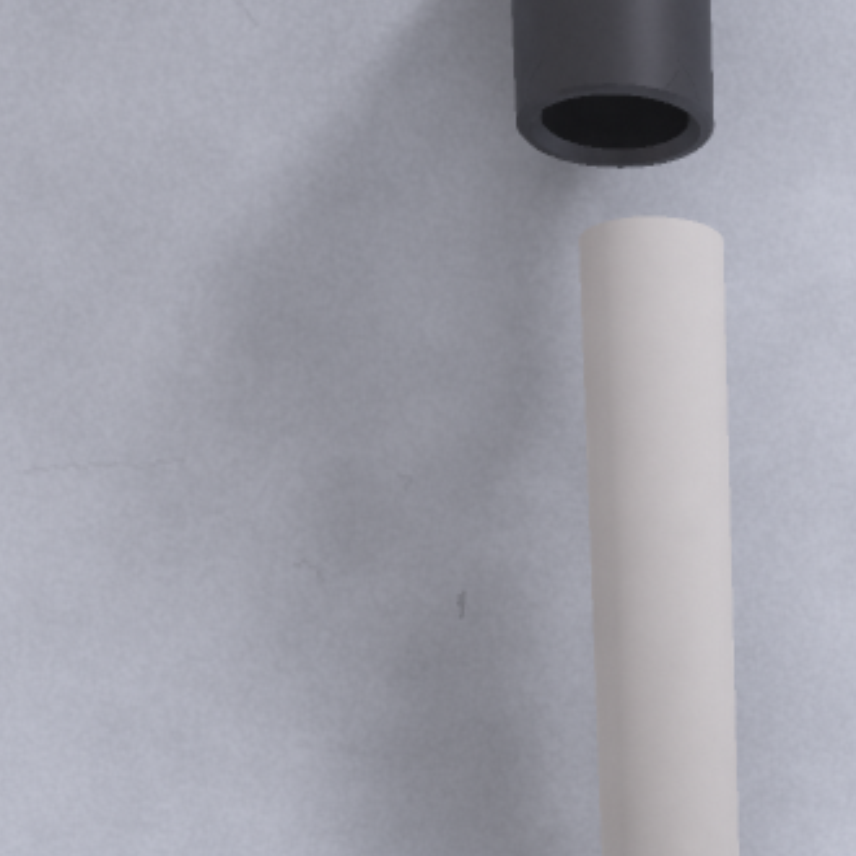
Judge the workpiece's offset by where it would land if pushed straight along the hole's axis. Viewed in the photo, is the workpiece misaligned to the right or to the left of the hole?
Right

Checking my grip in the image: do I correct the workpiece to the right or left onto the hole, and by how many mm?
Left, 3 mm

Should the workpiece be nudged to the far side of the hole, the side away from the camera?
Yes

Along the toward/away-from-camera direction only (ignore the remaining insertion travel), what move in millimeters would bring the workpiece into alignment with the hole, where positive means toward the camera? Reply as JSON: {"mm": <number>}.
{"mm": -2}
